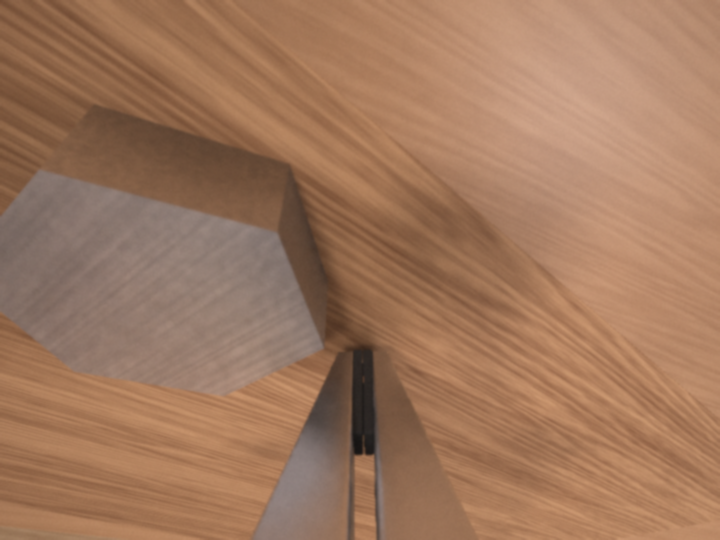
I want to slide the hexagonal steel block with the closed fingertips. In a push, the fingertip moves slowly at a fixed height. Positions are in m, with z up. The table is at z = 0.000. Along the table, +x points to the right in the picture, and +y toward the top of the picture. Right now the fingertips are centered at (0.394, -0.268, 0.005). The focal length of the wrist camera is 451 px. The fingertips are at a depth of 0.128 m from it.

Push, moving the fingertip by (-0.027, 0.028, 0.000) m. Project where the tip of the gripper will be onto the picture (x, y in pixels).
(251, 301)

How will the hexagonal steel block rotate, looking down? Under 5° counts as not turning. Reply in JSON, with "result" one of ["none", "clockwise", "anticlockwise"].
{"result": "none"}
